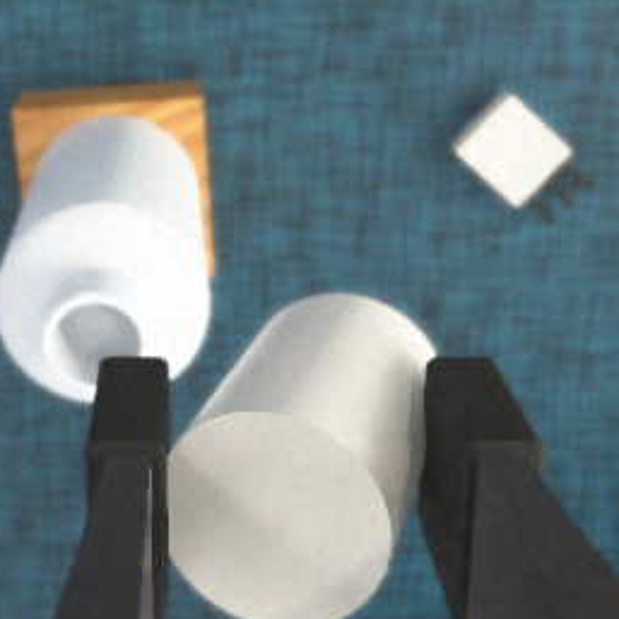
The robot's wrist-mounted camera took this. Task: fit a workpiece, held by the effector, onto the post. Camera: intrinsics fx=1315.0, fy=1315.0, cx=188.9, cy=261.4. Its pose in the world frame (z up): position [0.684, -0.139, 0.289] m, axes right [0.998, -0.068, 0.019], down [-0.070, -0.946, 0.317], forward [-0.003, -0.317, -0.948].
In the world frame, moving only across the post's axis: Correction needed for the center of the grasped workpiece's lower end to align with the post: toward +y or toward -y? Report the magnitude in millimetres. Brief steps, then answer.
Move to the right ≈ -31.0 mm, along [1.00, 0.01, 0.00]
Move further from the camera ≈ 9.7 mm, along [0.01, -1.00, 0.00]
y: -31.0 × 0.01 + 9.7 × -1.0 = -10.0 mm
Final answer: -y, 10.0 mm
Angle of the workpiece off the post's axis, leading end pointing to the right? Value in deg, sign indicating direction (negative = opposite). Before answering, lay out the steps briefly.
Leading end at [345, 385]
30 mm back along its center line: [273, 516]
If it were straight, that would be at [389, 520]
The difference has a component of 113.6 px to the left
At about 10.95 px/mm, that's 113.6 / 10.95 = 10.4 mm
Its tail end leans asin(10.4 / 30) = 20° that way, so its leading end points to the right
Final answer: 20
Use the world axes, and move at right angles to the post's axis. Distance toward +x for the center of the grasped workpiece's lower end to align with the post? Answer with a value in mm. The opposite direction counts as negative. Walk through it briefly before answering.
Move to the right ≈ -31.0 mm, along [1.00, 0.01, 0.00]
Move further from the camera ≈ 9.7 mm, along [0.01, -1.00, 0.00]
x: -31.0 × 1.0 + 9.7 × 0.01 = -30.9 mm
Final answer: -30.9
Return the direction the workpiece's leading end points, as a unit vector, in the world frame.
[0.35, 0.00, -0.94]
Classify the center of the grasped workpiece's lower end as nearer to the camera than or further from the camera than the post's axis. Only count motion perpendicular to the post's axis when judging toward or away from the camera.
Nearer
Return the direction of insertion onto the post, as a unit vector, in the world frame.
[0.00, 0.00, -1.00]
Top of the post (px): [96, 344]
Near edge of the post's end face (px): [91, 292]
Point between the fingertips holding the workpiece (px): [295, 438]
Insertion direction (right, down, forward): [-0.02, -0.32, 0.95]
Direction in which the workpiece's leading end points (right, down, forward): [0.33, -0.32, 0.89]
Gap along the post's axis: 42.5 mm
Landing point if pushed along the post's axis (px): [306, 264]
